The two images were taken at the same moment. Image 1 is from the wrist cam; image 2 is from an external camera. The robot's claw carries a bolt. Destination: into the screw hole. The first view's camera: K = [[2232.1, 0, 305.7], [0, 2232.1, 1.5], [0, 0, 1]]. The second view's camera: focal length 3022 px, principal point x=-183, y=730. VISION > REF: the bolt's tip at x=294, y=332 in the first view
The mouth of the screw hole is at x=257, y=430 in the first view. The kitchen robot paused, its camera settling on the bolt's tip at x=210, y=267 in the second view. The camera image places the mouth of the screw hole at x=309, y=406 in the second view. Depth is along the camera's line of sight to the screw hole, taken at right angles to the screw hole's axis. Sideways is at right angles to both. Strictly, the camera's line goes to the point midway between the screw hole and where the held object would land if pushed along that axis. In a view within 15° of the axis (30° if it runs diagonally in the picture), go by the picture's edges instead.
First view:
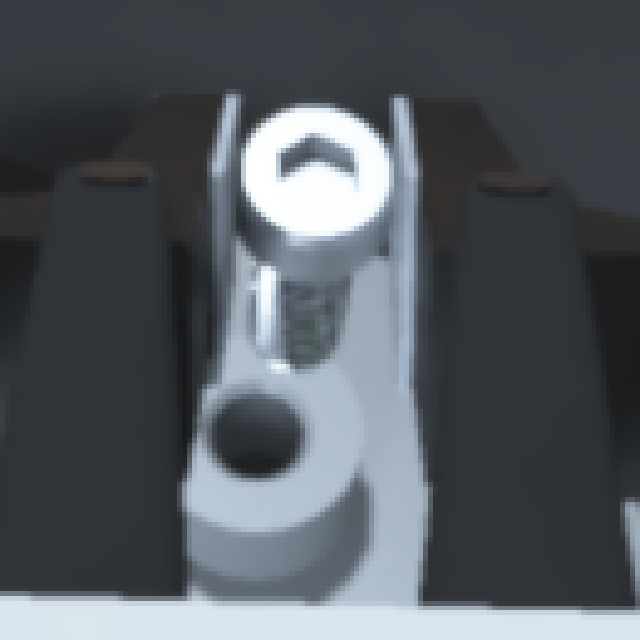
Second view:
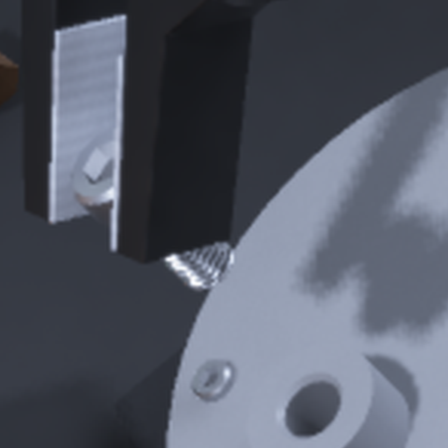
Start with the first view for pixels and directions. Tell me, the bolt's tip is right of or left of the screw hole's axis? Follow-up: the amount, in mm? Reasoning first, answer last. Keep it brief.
Tip at x=294, y=332, screw hole at x=257, y=430
Gap along the axis ≈ 29.3 mm
Pushed straight in, it lands at x=288, y=485
Its miss has a component of 32.5 px right
Scale that way ≈ 10.5 px/mm
Offset = 32.5 / 10.5 = 3.1 mm
Answer: Right, 3.1 mm
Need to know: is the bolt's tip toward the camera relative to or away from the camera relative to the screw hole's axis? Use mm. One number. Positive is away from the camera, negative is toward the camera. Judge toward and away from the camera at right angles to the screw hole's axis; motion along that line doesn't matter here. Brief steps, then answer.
The first view: tip at x=294, y=332, screw hole at x=257, y=430
The second view: tip at x=210, y=267, screw hole at x=309, y=406
Let g be the gap along the axis, d the offset away from the first view's camera, and s the offset to the right in the first view
s ≈ 3.1 mm
In the first view it looks 8.1 mm out along the axis: 0.45 g + 0.89 d - 0.01 s = 8.1
In the second view it looks 23.1 mm out along the axis: 0.68 g - 0.17 d + 0.71 s = 23.1
Solving: g = 29.3 mm, d = -5.7 mm
Answer: -5.7
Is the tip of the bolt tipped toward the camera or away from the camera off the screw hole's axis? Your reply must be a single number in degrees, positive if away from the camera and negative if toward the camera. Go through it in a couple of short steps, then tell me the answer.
If it were straight, the bolt would be seen about 29° from end-on
It's seen about 27° from end-on
Its tail end leans 29 - 27 = 2° toward the camera, so its tip points away from the camera
Answer: 2
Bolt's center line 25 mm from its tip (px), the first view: x=316, y=178
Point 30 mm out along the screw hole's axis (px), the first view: x=259, y=269
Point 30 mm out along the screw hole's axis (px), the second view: x=199, y=305
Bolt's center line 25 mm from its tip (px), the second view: x=109, y=166
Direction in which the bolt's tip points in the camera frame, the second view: [0.62, 0.44, 0.65]
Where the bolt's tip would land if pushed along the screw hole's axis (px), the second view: x=316, y=367
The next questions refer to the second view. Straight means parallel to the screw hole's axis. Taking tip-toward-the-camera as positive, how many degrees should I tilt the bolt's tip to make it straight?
-3 degrees
